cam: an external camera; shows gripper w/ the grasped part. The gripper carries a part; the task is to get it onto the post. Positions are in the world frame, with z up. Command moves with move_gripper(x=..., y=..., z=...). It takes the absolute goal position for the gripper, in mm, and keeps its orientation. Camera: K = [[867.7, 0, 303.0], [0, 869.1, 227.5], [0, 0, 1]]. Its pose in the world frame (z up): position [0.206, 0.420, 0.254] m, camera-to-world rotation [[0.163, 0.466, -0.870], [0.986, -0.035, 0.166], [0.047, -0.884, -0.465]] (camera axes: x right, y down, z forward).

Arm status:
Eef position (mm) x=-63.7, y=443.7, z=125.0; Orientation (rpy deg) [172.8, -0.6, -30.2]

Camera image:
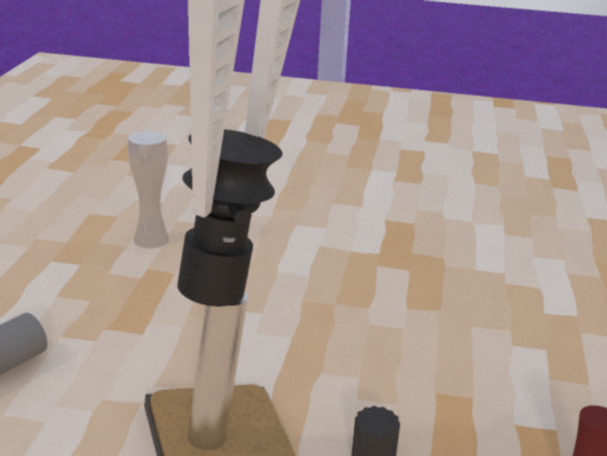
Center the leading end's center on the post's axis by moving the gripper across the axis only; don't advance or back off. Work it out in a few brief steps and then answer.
Now at x=-63.7, y=443.7, z=125.0
Move by x=0.5, y=6.2, z=-0.8
x: -63.7 + 0.5 = -63.2
y: 443.7 + 6.2 = 449.9
z: 125.0 - 0.8 = 124.2
Final answer: move_gripper(x=-63.2, y=449.9, z=124.2)
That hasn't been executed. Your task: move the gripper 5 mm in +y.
move_gripper(x=-63.7, y=448.7, z=125.0)
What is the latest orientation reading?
[172.8, -0.6, -30.2]
